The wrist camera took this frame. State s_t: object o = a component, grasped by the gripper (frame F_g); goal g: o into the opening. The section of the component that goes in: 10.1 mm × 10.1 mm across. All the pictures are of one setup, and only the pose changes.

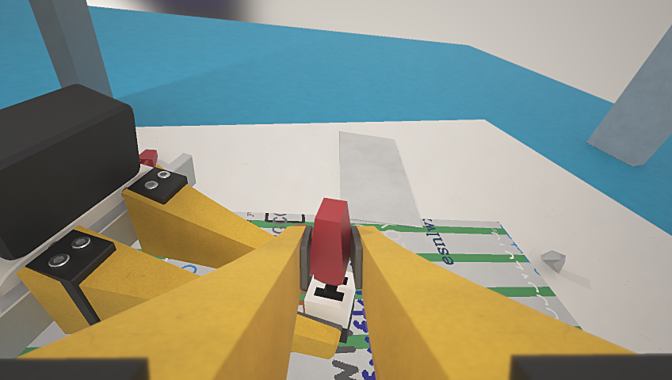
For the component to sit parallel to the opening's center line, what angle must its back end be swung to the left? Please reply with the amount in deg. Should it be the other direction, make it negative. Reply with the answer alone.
0
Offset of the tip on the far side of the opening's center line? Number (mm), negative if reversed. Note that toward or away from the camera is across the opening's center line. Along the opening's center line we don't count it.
0.2
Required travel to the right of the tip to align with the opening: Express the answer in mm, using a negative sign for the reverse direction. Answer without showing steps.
0.0
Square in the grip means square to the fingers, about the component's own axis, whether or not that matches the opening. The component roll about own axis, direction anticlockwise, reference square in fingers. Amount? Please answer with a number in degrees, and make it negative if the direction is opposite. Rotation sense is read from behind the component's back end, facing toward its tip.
-14
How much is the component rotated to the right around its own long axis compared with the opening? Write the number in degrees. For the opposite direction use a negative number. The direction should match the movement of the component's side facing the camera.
0
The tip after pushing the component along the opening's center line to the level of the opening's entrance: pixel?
[331, 285]
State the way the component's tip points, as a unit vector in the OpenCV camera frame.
[-0.01, 0.80, 0.60]
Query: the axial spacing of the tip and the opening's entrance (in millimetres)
4.0 mm

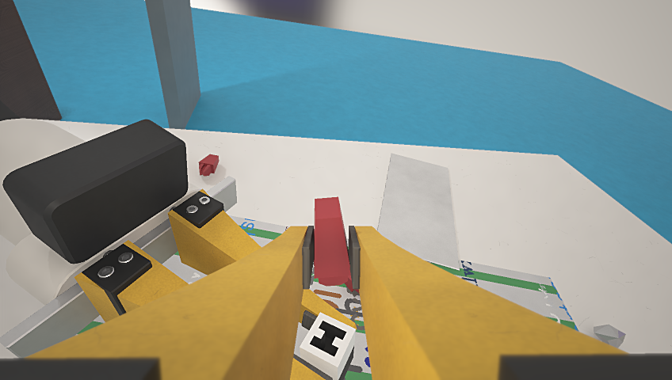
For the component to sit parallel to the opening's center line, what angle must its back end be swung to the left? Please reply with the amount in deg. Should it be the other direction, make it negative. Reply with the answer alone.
-3
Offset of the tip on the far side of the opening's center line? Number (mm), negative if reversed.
8.8
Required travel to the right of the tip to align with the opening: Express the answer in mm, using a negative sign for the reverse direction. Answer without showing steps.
-1.9
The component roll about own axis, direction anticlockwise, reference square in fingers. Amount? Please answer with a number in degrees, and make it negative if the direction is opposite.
3
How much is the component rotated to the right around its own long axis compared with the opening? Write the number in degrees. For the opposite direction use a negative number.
30
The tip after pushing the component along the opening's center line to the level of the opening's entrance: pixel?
[333, 316]
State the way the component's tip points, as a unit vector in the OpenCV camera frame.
[0.05, 0.82, 0.57]
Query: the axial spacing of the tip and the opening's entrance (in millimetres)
24.0 mm

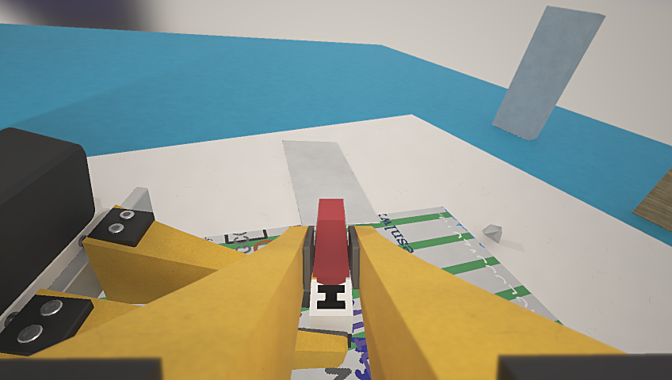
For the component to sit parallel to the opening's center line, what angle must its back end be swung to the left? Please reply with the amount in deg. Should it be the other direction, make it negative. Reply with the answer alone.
0
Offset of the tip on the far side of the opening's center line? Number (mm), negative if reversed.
0.0
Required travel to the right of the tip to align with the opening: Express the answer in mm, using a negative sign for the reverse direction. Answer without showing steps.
0.0
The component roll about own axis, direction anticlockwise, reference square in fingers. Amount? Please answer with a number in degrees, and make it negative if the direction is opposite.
0
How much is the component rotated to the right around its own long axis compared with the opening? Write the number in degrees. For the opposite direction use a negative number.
0
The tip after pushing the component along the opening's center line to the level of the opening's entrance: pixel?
[331, 296]
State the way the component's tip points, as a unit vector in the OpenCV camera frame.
[-0.01, 0.80, 0.59]
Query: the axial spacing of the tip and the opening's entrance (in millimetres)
10.6 mm

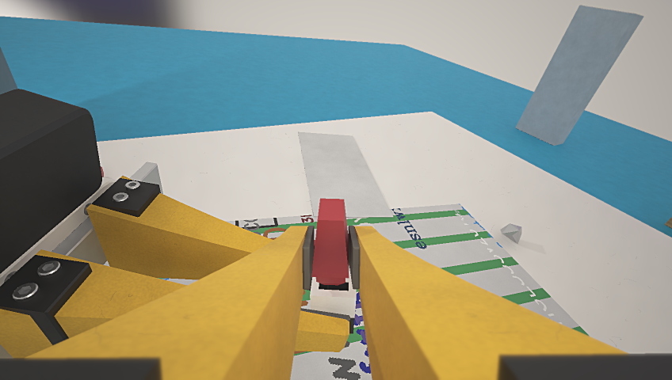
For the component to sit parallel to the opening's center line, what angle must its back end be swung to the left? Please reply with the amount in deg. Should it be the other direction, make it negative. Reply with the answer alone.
0
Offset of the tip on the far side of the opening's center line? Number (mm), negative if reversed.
-0.9
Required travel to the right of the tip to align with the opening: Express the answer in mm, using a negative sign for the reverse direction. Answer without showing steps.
1.1
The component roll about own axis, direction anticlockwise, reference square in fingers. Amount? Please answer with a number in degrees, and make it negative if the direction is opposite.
-3
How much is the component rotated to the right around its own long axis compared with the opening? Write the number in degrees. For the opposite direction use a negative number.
1
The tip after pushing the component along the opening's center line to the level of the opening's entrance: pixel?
[331, 279]
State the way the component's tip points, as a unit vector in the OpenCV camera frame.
[-0.01, 0.80, 0.60]
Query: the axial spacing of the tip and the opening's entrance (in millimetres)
0.2 mm

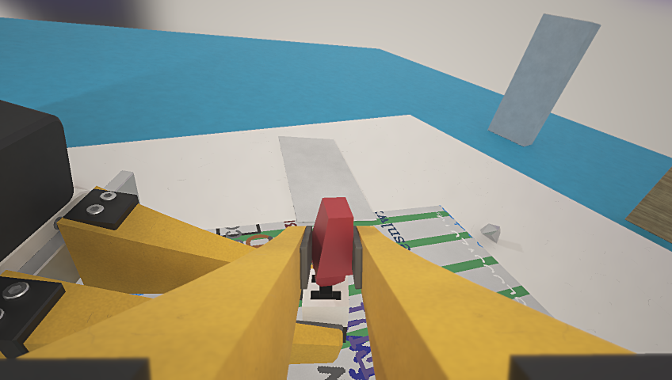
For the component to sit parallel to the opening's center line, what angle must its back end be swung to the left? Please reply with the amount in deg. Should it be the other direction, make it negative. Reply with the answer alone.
5
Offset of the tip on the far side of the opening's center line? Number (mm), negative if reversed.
1.9
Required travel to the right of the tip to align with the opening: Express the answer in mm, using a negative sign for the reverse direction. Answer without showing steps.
-0.1
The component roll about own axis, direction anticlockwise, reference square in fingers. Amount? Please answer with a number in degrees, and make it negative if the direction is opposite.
12
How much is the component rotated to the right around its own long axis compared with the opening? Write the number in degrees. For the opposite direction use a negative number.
12
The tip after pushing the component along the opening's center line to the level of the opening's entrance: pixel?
[326, 282]
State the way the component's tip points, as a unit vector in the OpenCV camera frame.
[-0.12, 0.82, 0.55]
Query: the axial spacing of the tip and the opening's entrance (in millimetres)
1.2 mm

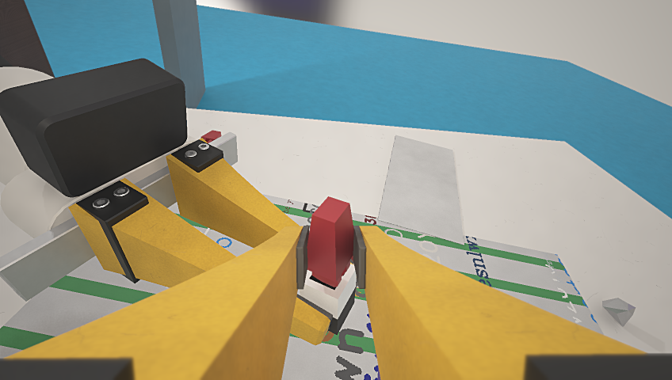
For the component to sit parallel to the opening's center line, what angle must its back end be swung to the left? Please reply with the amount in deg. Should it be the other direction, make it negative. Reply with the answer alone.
0
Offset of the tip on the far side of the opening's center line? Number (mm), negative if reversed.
-2.9
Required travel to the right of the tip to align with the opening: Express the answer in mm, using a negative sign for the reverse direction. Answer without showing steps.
-1.0
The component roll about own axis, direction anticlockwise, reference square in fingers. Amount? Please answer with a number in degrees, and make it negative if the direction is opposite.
-28
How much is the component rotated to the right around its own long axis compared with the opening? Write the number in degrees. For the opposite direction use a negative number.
0
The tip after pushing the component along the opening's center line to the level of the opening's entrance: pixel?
[331, 279]
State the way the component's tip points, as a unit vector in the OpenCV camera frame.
[-0.01, 0.80, 0.59]
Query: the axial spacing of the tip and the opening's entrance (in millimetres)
0.3 mm

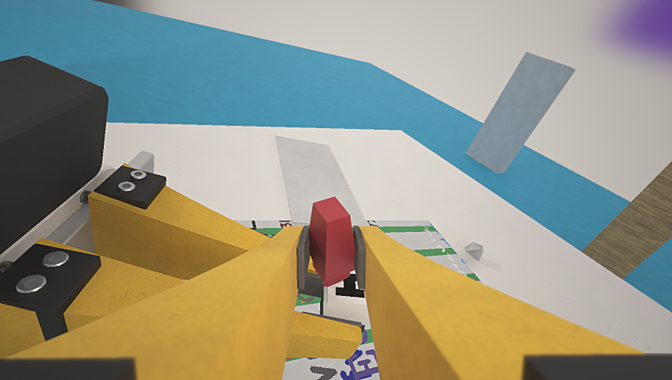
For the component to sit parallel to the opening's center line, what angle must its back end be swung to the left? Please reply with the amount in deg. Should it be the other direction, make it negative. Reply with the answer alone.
-8
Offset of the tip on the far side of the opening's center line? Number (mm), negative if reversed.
-2.2
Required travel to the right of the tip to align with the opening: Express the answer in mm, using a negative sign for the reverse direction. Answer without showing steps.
7.1
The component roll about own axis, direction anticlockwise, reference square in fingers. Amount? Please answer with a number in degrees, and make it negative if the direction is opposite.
26
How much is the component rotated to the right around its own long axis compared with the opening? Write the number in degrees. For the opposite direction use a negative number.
26
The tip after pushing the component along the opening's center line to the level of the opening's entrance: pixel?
[330, 283]
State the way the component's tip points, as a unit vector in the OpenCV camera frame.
[-0.01, 0.80, 0.59]
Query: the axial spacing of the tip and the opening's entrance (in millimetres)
2.5 mm

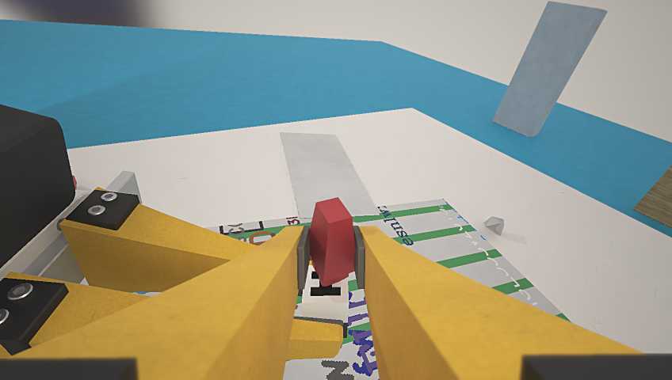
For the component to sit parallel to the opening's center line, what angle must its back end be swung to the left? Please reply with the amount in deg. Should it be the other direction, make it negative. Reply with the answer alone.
2
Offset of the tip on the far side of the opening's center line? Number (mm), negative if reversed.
1.5
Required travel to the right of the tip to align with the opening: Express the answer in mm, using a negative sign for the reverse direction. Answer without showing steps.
-1.3
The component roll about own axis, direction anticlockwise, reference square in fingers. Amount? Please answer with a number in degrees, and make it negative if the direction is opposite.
24
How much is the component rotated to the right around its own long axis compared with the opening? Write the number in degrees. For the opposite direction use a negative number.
24
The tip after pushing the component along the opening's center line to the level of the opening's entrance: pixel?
[329, 279]
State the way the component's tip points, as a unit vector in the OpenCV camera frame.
[-0.05, 0.80, 0.60]
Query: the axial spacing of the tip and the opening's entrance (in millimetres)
0.3 mm
